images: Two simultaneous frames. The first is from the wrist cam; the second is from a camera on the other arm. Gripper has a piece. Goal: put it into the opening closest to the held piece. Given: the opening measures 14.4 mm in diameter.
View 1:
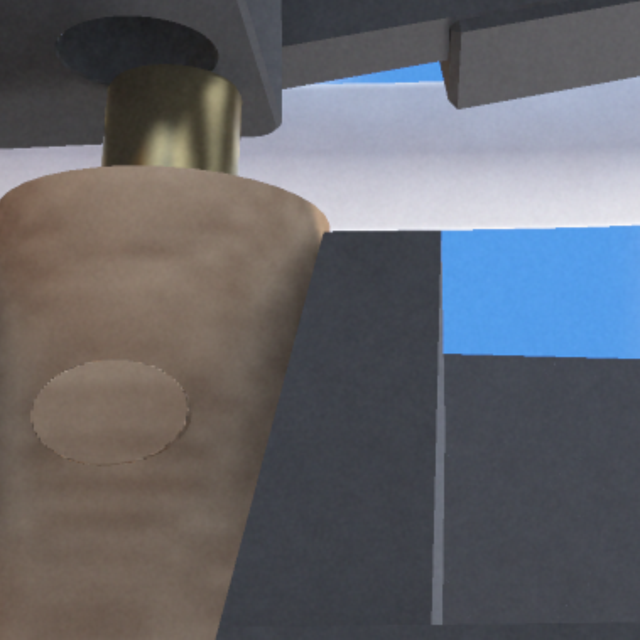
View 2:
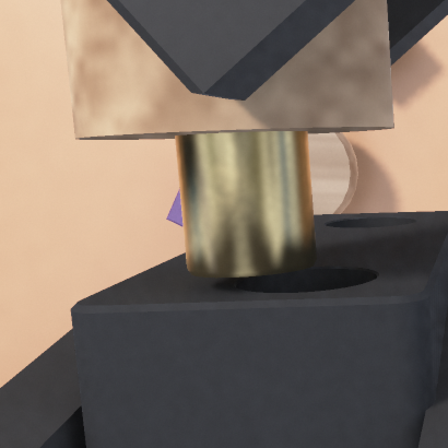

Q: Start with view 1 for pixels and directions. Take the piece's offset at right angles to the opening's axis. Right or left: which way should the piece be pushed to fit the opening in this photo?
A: It should be pushed to the left.
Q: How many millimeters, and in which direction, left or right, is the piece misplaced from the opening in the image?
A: 3.6 mm, right
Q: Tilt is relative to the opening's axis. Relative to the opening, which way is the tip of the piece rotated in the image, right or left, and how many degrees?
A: Right, 2.0 degrees
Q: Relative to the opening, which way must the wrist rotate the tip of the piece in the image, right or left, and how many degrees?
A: Left, 2.0 degrees
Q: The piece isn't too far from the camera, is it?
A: Yes, it is.
